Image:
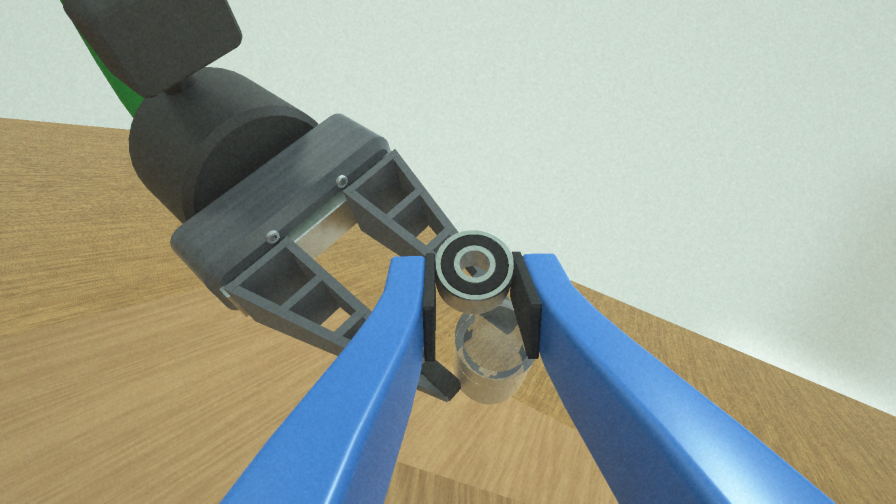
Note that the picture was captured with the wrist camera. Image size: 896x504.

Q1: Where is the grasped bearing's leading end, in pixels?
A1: (473, 278)

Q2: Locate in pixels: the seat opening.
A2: (497, 337)

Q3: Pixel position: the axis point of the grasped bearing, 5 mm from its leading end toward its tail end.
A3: (474, 269)

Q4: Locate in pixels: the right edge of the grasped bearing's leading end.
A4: (510, 285)

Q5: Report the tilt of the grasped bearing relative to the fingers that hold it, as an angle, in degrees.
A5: 50.6 degrees

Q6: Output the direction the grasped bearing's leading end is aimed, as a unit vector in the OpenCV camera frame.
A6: [0.00, 0.47, 0.88]

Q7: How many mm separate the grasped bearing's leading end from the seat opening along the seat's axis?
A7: 22.5 mm

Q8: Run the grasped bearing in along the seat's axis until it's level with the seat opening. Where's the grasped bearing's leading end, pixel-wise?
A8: (469, 313)

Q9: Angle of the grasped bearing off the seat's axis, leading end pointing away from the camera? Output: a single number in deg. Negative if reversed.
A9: 0.0

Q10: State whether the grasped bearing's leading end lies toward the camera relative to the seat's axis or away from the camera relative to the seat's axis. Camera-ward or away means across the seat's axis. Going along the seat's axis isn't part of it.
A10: away

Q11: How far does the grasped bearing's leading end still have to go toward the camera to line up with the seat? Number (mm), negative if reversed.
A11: 5.3

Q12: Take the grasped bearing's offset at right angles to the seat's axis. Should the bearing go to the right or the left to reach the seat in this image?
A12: The right
